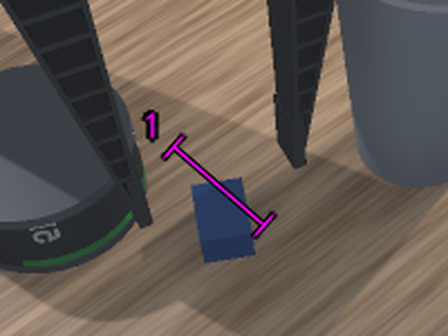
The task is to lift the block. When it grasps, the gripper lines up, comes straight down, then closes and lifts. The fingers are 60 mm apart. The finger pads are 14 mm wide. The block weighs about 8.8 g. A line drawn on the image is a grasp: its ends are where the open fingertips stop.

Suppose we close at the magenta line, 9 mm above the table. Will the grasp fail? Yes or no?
Yes
